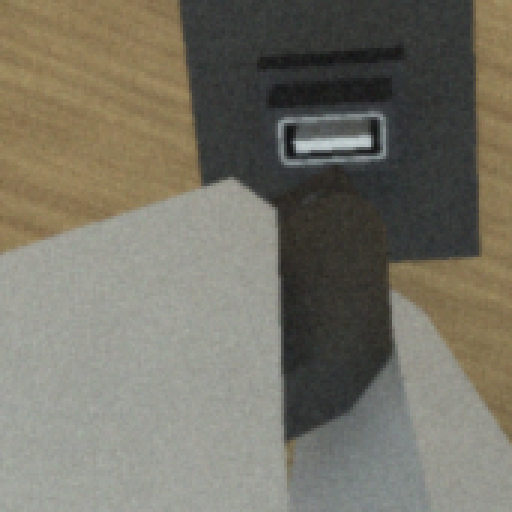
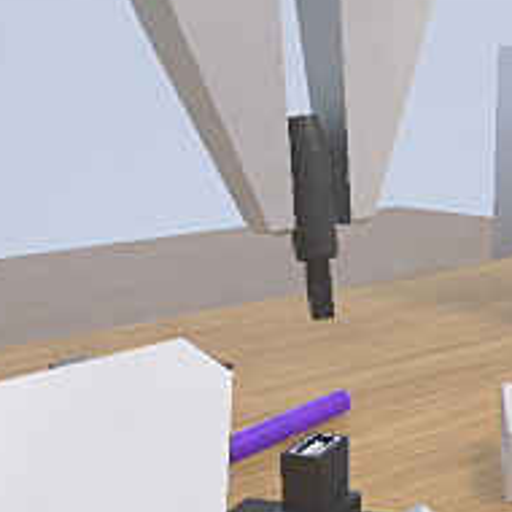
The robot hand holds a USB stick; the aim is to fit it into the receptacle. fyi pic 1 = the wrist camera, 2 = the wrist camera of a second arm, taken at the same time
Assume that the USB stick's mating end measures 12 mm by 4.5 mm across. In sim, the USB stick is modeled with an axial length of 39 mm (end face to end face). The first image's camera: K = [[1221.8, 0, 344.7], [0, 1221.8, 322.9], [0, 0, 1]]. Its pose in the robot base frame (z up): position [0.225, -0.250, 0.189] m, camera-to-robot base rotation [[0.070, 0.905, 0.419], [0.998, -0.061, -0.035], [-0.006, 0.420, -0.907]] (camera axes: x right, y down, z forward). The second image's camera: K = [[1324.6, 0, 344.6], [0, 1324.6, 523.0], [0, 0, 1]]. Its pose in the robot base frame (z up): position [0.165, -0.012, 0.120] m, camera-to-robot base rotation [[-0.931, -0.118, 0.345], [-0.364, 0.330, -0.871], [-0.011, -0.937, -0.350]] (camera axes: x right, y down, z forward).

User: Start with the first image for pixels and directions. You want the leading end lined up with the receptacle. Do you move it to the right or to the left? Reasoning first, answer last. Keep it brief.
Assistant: Leading end at (302, 204), receptacle at (332, 138)
Gap along the axis ≈ 26.8 mm
Pushed straight in, it lands at (310, 134)
Its miss has a component of 22.9 px to the left
Scale that way ≈ 7.89 px/mm
Offset = 22.9 / 7.89 = 2.9 mm
So: right
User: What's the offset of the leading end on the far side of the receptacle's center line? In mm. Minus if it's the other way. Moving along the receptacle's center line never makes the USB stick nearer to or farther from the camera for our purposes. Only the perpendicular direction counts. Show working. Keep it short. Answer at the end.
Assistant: The first image: leading end at (302, 204), receptacle at (332, 138)
The second image: leading end at (321, 314), receptacle at (315, 444)
Let g be the gap along the axis, d the offset away from the first image's camera, and s the offset to the right in the first image
s ≈ -2.9 mm
In the first image it looks 7.1 mm out along the axis: 0.28 g + 0.96 d + 0.03 s = 7.1
In the second image it looks 26.3 mm out along the axis: 0.96 g + 0.16 d - 0.25 s = 26.3
Solving: g = 26.7 mm, d = -0.3 mm
So: -0.3
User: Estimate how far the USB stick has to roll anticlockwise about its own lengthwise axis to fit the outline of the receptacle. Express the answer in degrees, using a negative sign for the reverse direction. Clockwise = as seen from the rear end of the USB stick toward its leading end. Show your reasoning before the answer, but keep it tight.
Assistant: Across its leading end, its midline runs from (254, 230) to (350, 177)
Matched to the receptacle, that would run from (246, 207) to (358, 200)
So it's rolled about 27° anticlockwise
So: -27
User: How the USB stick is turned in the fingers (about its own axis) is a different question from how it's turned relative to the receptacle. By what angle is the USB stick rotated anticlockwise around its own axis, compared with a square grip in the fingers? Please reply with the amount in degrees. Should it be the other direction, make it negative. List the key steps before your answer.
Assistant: Across its leading end, its midline runs from (254, 230) to (350, 177)
Square in the fingers, that would run from (268, 243) to (336, 163)
So it's rolled about 21° clockwise
So: -21
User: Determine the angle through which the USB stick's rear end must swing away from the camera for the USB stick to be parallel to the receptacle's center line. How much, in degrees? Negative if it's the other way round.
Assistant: -5
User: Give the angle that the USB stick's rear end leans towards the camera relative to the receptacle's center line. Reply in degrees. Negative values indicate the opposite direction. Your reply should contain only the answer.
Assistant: -5
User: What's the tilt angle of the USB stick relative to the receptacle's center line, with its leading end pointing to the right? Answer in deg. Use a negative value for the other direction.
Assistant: -1
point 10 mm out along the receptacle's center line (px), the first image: (331, 162)
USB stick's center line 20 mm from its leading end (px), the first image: (295, 294)
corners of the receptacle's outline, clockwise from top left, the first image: (281, 122), (380, 116), (383, 154), (285, 160)
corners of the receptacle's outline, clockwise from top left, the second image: (292, 451), (315, 435), (337, 437), (314, 454)
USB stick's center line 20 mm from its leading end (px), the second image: (311, 214)
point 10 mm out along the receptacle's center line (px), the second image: (314, 398)
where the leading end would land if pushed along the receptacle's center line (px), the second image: (323, 441)
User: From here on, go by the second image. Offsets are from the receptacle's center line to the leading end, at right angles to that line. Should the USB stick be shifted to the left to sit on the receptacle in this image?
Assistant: Yes
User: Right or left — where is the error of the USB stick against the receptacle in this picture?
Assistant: Right
